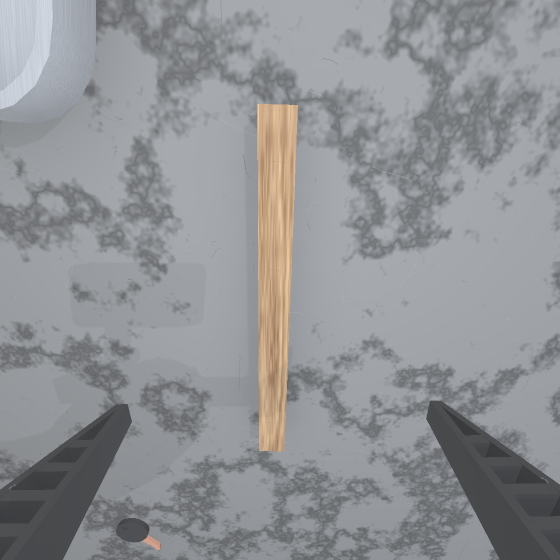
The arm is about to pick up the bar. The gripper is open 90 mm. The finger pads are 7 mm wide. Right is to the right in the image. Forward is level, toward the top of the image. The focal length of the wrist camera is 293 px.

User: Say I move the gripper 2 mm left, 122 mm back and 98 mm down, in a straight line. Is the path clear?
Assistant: No.

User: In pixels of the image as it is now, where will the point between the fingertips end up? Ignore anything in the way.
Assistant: (276, 435)

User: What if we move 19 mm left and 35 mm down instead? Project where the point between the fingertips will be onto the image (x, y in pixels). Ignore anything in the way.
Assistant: (232, 346)

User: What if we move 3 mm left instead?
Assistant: (268, 411)

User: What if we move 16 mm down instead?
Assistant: (279, 376)

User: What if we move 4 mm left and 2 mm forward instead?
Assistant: (266, 406)

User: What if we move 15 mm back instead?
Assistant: (279, 447)

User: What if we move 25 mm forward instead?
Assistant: (279, 341)
